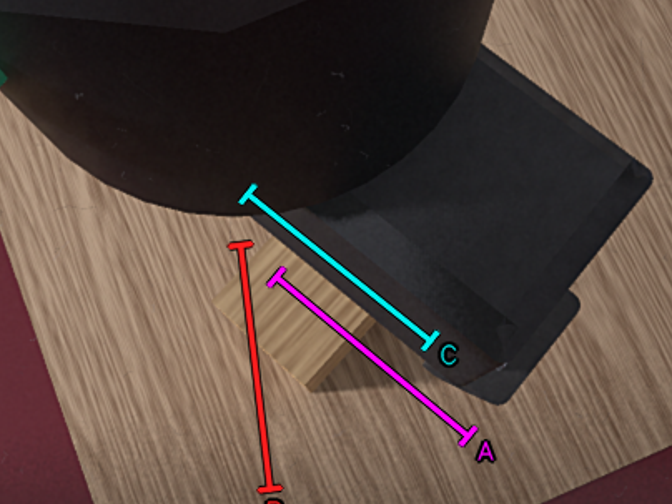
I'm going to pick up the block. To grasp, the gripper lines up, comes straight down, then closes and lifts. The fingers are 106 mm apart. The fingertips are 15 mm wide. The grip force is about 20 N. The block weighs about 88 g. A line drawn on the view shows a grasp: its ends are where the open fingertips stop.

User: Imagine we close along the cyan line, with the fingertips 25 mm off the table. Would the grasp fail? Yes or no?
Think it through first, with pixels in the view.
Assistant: Open fingertips: [247, 194] and [430, 340]
Way in: clear.
The fingers overlap it by 25 mm from their tips.
Width at the pads: 51 mm
Once gripped, the pads press on it head-on.
Weight: about 88 g
Center of mass: [308, 302], 23 mm horizontally from the middle of where it's gripped
The pads can hold that.
Answer: No
